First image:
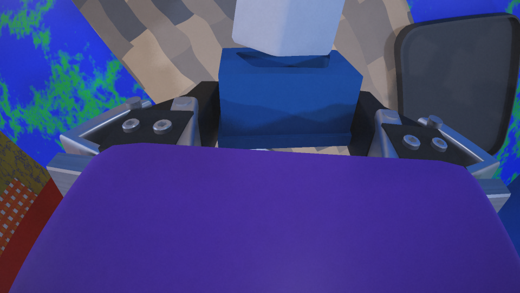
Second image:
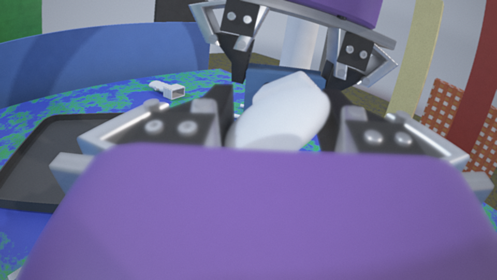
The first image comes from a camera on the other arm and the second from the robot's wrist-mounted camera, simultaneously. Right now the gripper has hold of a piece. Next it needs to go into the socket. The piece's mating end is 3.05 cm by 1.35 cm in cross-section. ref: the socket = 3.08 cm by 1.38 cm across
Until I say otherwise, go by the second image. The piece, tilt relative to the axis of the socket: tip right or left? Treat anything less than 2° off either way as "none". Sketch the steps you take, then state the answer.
Tip at [286, 90]
50 mm back along its center line: [274, 126]
If it were straight, that would be at [298, 129]
The difference has a component of 24.1 px left
At about 3.49 px/mm, that's 24.1 / 3.49 = 6.9 mm
Its tail end leans asin(6.9 / 50) = 8° that way, so its tip points right
Final answer: right
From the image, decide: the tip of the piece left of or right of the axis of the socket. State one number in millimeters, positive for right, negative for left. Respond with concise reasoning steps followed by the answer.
Tip at [286, 90], socket at [284, 97]
Gap along the axis ≈ 5.2 mm
Pushed straight in, it lands at [286, 88]
Its miss has a component of 1.8 px right
Scale that way ≈ 1.99 px/mm
Offset = 1.8 / 1.99 = 0.9 mm
Final answer: +0.9
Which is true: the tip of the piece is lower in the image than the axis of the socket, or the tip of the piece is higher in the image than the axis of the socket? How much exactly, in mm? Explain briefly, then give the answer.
Tip at [286, 90], socket at [284, 97]
Gap along the axis ≈ 5.2 mm
Pushed straight in, it lands at [286, 88]
Its miss has a component of 9.1 px up in the image
Scale that way ≈ 1.94 px/mm
Offset = 9.1 / 1.94 = 4.7 mm
Final answer: 4.7 mm higher
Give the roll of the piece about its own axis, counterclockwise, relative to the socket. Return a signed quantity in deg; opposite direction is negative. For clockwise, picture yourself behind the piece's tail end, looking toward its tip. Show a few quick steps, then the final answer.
Across its tip, its midline runs from [260, 100] to [314, 80]
Matched to the socket, that would run from [258, 86] to [316, 95]
So it's rolled about 29° counterclockwise
Final answer: +29
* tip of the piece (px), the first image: [289, 47]
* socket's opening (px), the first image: [287, 58]
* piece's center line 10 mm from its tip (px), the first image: [297, 12]
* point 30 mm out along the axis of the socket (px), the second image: [288, 116]
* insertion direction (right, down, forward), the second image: [0.08, -0.41, 0.91]
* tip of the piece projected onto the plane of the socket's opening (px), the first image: [288, 64]
